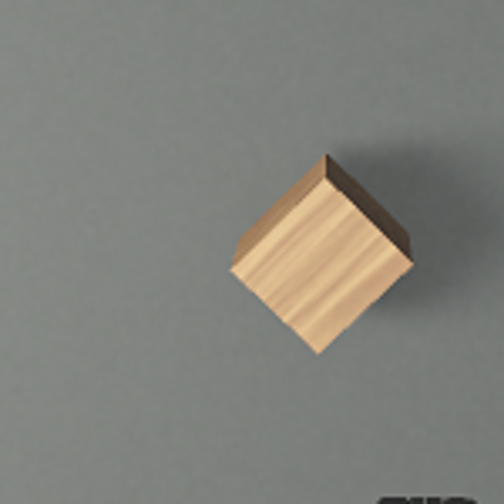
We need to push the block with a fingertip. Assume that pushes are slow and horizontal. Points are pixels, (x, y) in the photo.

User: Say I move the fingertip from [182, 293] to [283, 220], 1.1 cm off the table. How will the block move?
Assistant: It slides, and turns clockwise by about 45° (seen from above).

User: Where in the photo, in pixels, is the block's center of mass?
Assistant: [322, 250]
